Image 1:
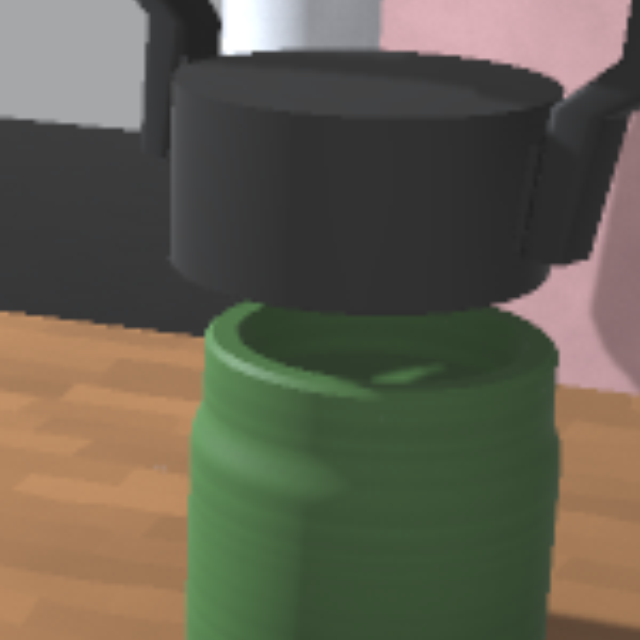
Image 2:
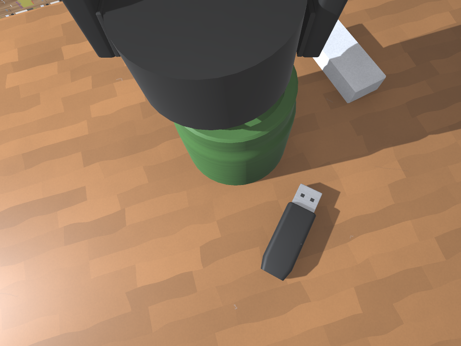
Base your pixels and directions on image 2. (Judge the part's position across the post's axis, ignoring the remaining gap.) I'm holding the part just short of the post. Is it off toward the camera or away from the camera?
It's off away from the camera.

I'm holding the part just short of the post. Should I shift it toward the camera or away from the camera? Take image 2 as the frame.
I should shift it toward the camera.

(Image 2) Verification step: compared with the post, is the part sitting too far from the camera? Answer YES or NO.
YES

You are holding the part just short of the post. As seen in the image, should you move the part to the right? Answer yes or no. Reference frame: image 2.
Yes
